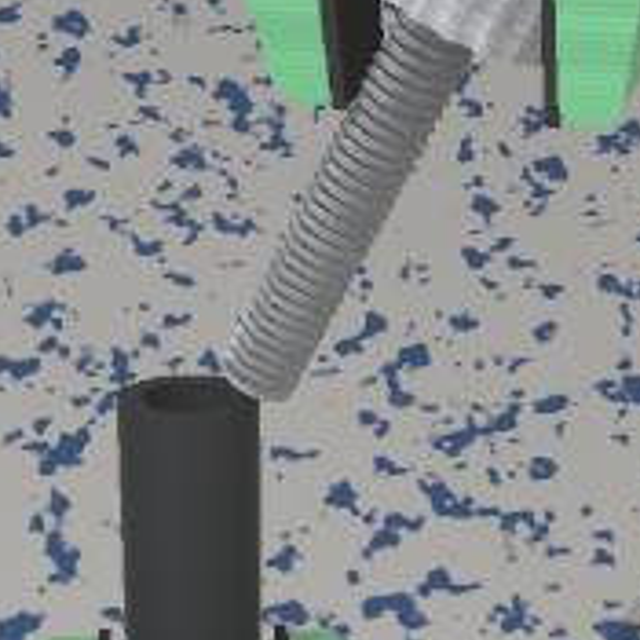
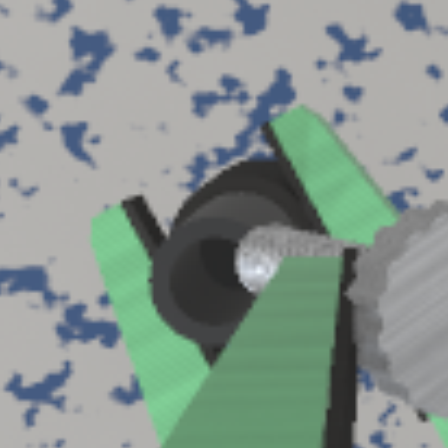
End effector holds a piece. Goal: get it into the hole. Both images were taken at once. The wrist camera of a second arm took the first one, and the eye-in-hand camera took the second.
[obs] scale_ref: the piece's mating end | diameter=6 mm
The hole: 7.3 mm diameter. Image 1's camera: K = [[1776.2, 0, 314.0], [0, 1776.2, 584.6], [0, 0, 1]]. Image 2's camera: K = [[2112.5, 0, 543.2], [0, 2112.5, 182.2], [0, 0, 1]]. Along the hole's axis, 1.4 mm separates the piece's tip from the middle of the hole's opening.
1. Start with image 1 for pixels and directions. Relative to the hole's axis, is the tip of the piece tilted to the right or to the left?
Left

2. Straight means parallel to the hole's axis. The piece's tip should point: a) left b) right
b

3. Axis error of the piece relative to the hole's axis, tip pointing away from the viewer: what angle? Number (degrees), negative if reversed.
13

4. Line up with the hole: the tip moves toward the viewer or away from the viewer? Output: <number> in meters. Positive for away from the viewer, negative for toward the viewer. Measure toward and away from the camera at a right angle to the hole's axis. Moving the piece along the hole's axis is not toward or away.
0.000
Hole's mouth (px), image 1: [188, 396]
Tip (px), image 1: [255, 379]
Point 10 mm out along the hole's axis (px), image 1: [185, 262]
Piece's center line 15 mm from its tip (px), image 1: [344, 207]
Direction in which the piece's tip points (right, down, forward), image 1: [-0.43, 0.73, 0.54]
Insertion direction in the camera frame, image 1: [-0.01, 0.91, 0.41]
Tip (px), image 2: [268, 259]
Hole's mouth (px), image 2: [214, 281]
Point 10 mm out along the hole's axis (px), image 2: [199, 298]
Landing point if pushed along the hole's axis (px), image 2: [269, 257]
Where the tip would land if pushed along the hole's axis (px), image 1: [255, 397]

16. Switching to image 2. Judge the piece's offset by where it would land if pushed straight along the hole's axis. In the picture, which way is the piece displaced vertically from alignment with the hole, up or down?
Up
